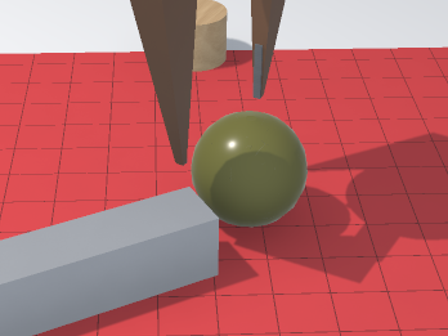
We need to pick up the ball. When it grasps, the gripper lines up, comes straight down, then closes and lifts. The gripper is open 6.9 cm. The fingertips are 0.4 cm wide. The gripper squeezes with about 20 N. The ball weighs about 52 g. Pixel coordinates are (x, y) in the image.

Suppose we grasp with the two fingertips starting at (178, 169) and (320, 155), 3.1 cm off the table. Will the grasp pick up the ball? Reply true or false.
true
